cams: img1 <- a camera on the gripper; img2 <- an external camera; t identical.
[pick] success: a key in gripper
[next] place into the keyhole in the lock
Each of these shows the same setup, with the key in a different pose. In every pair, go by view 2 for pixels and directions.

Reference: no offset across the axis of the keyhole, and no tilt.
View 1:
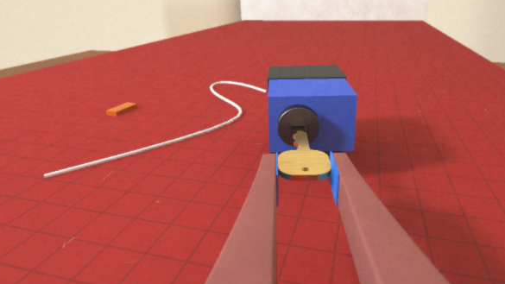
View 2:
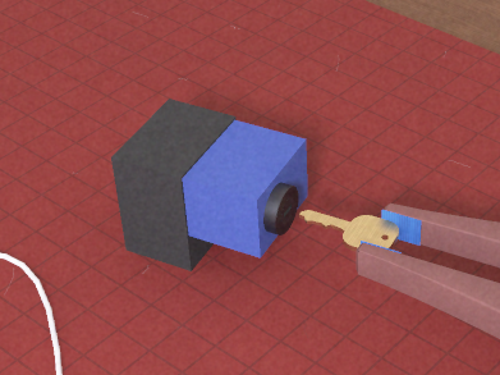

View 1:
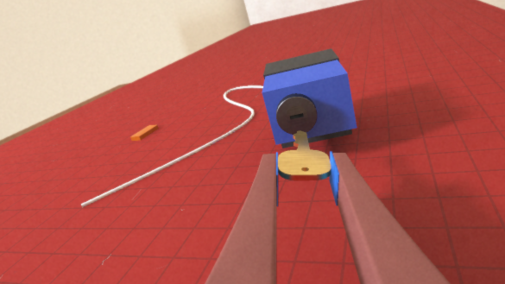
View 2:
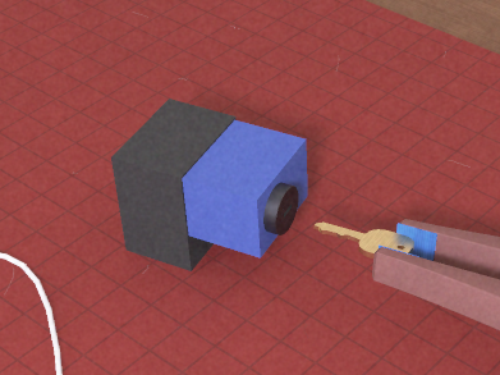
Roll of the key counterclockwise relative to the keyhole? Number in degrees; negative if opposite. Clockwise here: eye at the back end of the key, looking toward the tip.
-13
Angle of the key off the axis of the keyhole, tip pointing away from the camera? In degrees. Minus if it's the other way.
-1
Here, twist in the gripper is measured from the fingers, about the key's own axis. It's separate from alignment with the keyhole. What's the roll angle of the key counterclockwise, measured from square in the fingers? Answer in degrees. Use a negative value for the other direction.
0
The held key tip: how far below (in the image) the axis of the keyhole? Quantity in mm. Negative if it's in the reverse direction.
3.6

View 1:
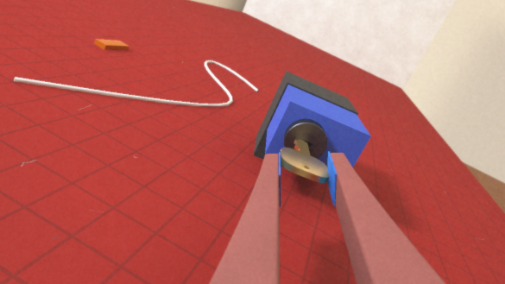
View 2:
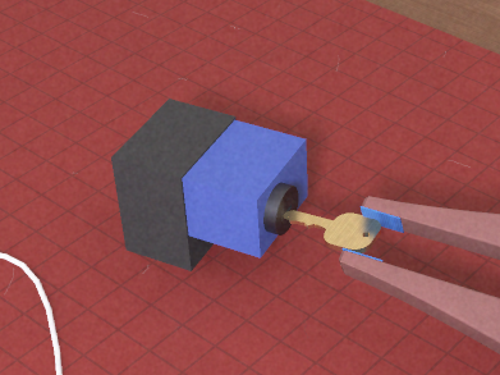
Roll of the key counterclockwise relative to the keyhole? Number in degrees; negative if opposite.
2
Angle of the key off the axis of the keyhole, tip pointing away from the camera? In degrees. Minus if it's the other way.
6
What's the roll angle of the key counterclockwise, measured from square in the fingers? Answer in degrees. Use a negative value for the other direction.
-23
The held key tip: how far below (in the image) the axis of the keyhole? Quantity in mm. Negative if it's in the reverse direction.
2.7

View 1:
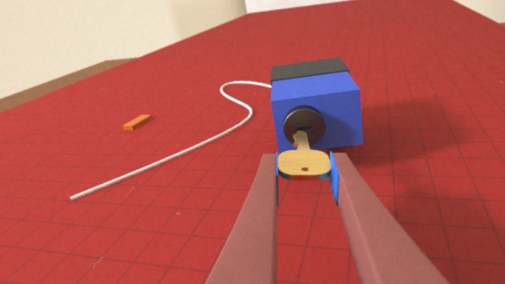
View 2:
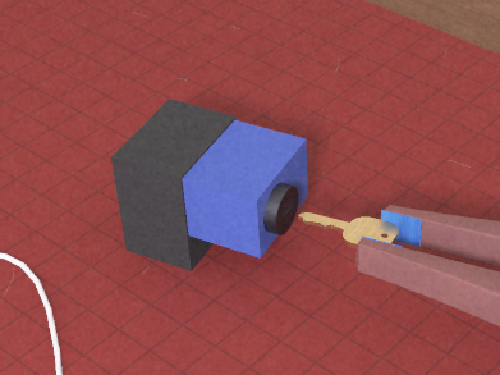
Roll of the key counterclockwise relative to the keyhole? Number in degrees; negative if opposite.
-7
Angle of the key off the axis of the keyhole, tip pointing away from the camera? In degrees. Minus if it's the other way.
1
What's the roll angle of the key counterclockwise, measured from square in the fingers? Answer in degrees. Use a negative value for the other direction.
0
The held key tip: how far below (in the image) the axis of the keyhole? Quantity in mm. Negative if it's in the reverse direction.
1.2
